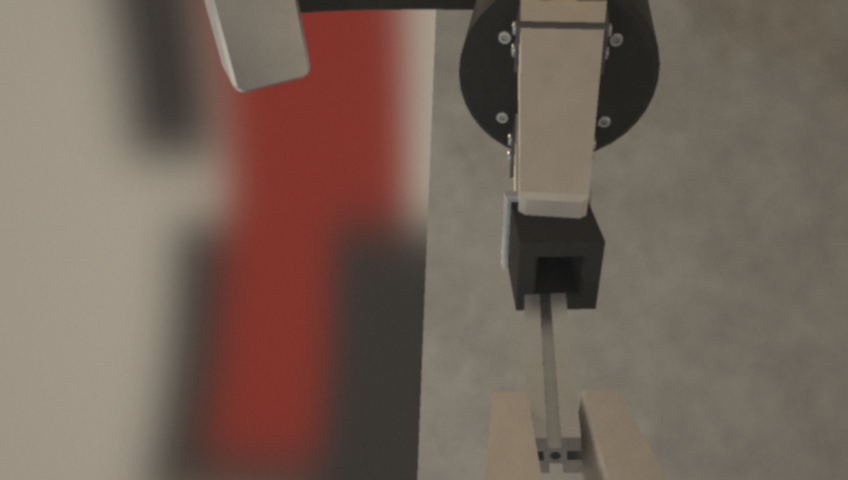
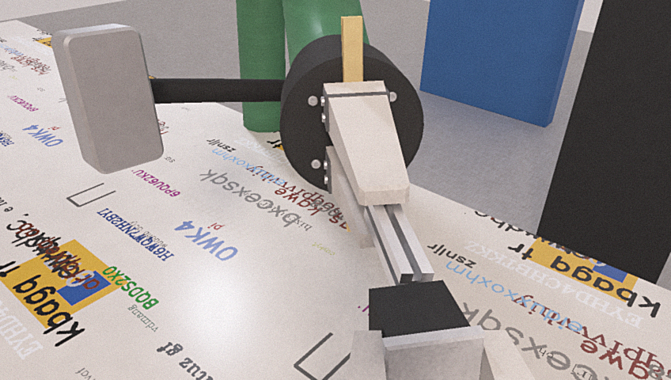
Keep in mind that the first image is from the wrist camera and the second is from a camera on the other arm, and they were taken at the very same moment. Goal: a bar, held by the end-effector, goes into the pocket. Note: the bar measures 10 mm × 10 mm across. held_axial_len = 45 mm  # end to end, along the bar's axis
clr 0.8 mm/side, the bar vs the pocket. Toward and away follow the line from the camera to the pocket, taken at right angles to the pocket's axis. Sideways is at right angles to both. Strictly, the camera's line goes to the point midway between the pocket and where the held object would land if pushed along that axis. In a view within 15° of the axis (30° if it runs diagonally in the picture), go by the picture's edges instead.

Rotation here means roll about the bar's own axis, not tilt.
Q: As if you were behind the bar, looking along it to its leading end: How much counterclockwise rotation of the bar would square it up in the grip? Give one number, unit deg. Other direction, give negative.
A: -7
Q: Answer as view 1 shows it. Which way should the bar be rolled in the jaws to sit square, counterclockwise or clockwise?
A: clockwise
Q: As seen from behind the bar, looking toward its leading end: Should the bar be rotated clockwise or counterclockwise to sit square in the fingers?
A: clockwise
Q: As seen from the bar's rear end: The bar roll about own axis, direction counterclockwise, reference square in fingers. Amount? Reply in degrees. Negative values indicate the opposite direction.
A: 7
